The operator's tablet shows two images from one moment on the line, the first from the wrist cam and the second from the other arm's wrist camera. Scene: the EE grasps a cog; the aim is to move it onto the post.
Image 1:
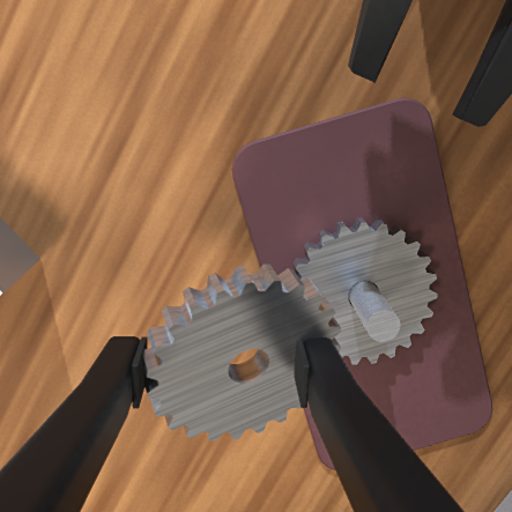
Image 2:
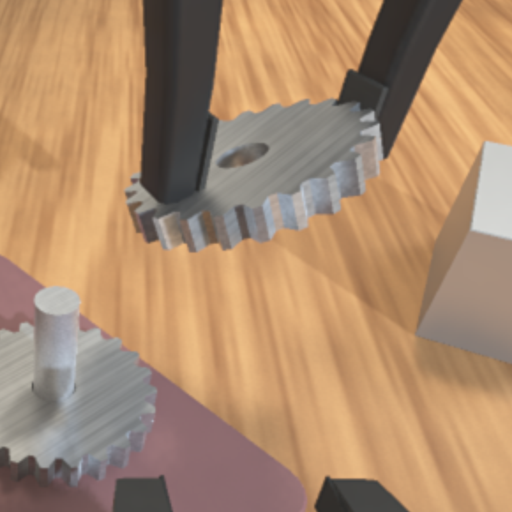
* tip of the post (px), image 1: (383, 326)
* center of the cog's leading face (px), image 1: (239, 347)
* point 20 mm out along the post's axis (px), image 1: (400, 353)
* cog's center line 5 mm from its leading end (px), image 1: (245, 359)
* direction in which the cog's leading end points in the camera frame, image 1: [-0.36, -0.50, 0.79]
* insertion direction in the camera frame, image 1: [-0.08, -0.25, 0.97]
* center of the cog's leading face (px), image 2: (249, 186)
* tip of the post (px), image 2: (57, 300)
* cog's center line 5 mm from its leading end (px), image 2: (244, 166)
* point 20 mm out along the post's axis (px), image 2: (60, 225)
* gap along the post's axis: 21 mm
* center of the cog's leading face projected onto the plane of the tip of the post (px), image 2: (229, 264)
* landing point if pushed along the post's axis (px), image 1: (238, 318)

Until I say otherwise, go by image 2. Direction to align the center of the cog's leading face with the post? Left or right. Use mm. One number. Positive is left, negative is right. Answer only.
39

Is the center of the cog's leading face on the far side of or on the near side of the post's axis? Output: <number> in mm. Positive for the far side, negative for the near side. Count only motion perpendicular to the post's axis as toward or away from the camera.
22

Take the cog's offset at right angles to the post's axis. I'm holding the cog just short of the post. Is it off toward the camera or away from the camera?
It's off away from the camera.

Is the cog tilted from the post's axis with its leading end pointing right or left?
right

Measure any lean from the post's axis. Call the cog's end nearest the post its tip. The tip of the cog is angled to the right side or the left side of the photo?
It is angled to the right side.

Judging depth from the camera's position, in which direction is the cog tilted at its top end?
Away from the camera's position

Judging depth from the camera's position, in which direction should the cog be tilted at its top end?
Toward the camera's position
